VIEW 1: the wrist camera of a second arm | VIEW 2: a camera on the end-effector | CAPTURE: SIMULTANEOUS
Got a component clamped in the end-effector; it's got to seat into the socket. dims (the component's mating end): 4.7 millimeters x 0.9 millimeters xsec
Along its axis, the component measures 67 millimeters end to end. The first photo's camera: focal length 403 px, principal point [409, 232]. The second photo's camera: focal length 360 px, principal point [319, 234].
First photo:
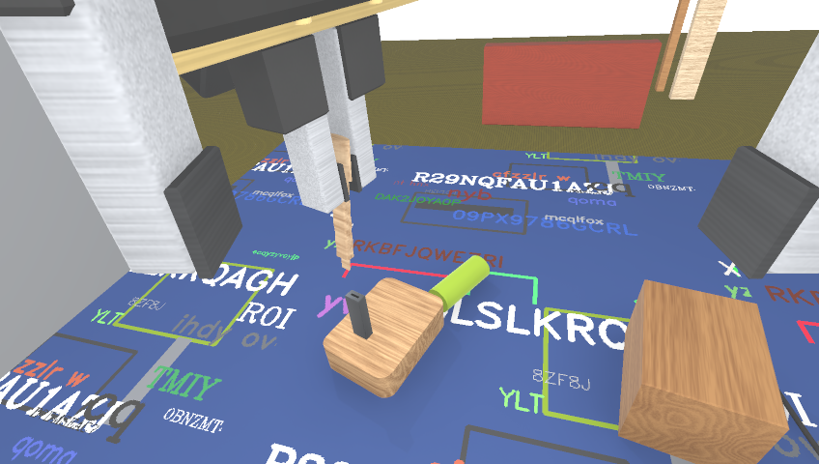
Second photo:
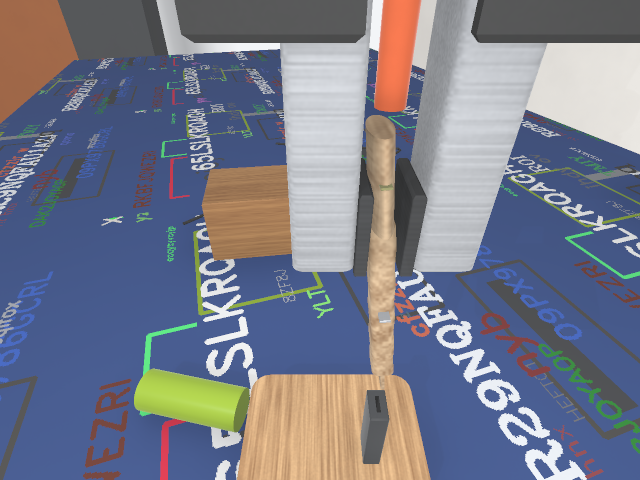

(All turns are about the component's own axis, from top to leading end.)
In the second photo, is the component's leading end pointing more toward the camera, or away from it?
away
